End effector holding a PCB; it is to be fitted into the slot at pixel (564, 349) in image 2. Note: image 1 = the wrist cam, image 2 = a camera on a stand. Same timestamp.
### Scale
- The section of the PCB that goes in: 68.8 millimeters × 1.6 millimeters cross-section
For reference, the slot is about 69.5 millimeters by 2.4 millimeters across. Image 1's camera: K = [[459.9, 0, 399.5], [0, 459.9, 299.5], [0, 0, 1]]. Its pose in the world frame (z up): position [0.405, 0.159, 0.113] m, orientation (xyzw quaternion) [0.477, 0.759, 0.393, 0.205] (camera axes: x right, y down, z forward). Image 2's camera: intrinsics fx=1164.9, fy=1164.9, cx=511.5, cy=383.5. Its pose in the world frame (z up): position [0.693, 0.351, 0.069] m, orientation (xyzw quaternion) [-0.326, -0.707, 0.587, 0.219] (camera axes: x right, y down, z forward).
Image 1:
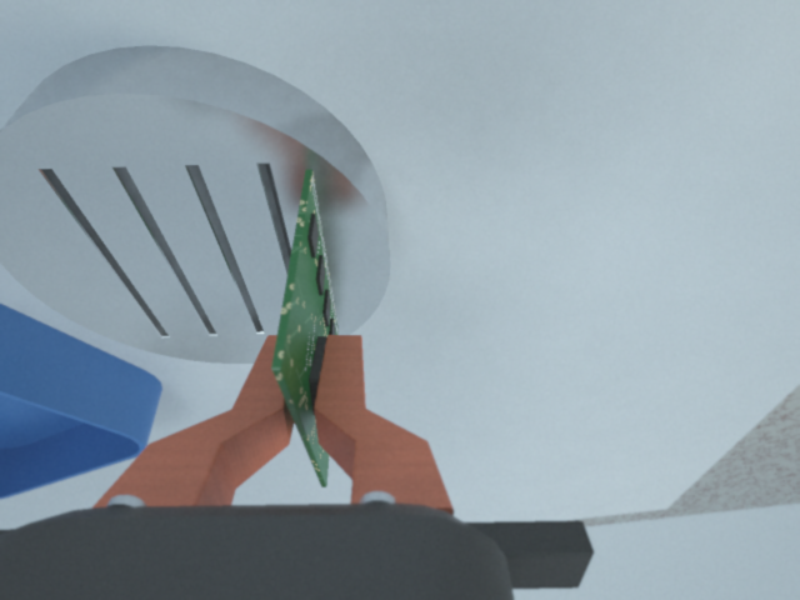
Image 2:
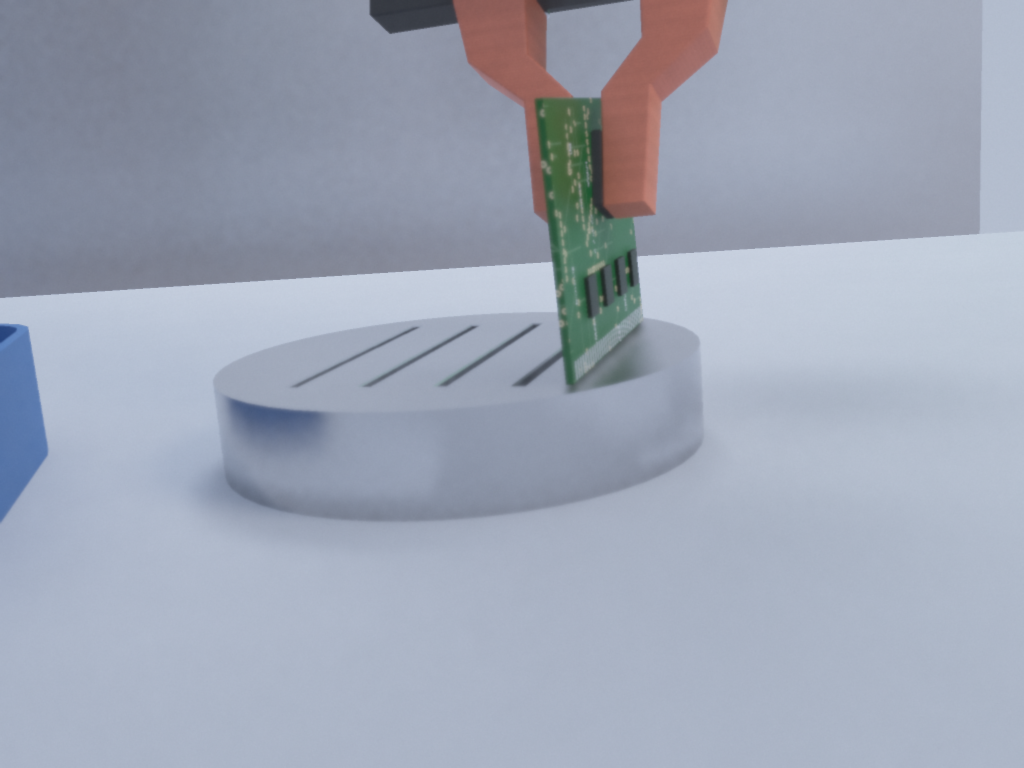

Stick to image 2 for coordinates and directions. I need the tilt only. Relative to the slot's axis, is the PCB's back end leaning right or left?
Left

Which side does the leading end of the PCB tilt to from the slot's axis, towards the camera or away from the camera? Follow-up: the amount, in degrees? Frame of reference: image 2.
Towards, 1 degree

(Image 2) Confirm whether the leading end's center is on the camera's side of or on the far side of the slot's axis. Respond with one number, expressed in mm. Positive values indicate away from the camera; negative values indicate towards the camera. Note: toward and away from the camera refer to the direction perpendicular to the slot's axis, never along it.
-3

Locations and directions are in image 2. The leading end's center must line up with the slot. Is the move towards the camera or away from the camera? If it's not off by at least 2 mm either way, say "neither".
Away

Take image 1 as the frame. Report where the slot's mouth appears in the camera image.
x=289, y=264

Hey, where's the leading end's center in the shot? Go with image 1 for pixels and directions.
x=325, y=266

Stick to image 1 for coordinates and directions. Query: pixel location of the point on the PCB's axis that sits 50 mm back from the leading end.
x=307, y=430

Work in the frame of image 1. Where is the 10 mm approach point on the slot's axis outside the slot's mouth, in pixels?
x=286, y=291

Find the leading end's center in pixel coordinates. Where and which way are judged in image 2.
x=609, y=349

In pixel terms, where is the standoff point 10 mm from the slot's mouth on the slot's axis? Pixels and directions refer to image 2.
x=561, y=304

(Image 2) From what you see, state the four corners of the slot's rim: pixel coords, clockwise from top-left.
x=513, y=385, x=594, y=322, x=604, y=322, x=525, y=385

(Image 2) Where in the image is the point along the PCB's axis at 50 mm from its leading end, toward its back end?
x=585, y=113

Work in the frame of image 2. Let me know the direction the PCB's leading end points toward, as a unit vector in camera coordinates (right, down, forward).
[0.12, 0.97, 0.20]

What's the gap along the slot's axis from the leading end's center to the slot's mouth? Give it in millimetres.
0 mm

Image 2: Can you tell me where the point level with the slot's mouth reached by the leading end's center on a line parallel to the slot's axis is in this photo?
x=609, y=350

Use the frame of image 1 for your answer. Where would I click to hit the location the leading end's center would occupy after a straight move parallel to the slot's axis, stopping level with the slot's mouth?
x=325, y=265

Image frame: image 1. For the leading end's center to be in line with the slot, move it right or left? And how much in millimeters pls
Left, 10 mm

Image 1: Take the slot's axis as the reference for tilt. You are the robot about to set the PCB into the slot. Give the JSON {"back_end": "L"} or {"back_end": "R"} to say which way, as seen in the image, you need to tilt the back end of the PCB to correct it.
{"back_end": "R"}
